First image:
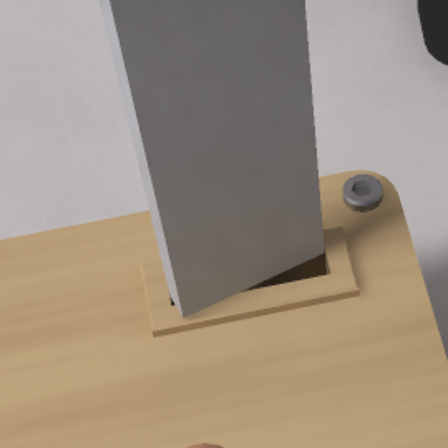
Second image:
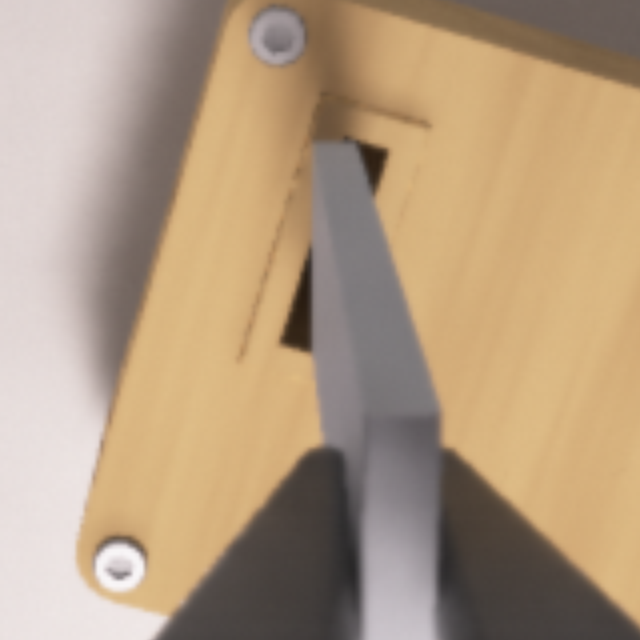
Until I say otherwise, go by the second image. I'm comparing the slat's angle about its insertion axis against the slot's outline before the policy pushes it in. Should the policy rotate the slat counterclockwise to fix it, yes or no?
No.
